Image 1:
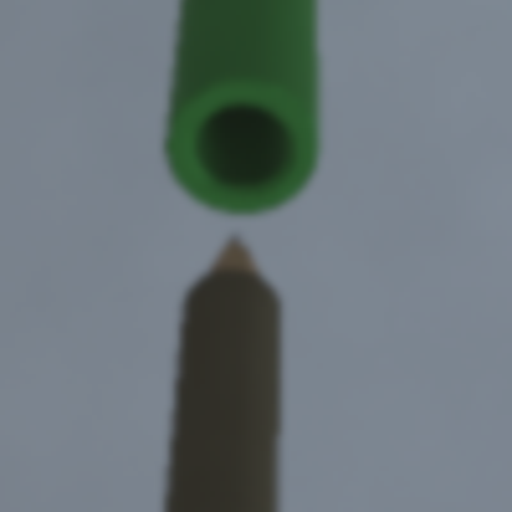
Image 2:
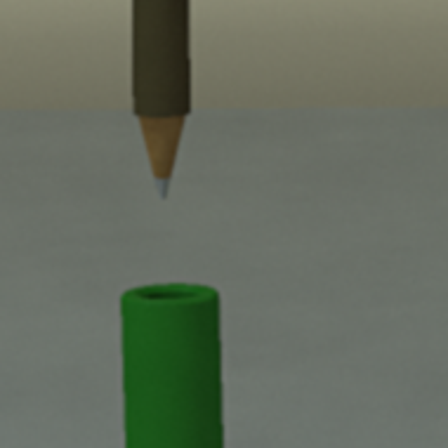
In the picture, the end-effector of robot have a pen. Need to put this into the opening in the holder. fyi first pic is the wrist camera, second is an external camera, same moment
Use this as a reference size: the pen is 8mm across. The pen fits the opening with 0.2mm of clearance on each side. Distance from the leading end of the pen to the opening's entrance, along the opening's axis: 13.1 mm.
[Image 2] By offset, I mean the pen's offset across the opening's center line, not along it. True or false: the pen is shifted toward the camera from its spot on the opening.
False
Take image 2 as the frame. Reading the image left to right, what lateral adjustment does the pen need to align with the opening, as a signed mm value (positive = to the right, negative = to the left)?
+0.6 mm
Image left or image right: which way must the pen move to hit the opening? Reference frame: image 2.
Image right
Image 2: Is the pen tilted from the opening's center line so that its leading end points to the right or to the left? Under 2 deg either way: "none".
none
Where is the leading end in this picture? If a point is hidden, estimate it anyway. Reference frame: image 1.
(236, 236)
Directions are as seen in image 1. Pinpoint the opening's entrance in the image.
(241, 149)
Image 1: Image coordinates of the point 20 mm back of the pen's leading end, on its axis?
(229, 365)
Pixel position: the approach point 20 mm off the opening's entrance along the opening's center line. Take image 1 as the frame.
(236, 269)
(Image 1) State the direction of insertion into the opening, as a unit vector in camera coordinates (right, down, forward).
[0.00, -0.37, 0.93]
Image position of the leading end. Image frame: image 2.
(162, 198)
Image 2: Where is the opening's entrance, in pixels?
(169, 292)
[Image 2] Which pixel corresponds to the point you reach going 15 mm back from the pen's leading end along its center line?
(161, 92)
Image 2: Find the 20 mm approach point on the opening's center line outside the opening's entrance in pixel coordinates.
(165, 150)
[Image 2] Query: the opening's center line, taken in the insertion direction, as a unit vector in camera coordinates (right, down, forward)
[0.02, 0.99, 0.12]
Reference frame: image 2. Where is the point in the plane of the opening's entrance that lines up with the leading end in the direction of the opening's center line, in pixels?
(165, 291)
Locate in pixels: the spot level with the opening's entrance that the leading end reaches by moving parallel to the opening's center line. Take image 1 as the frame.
(240, 159)
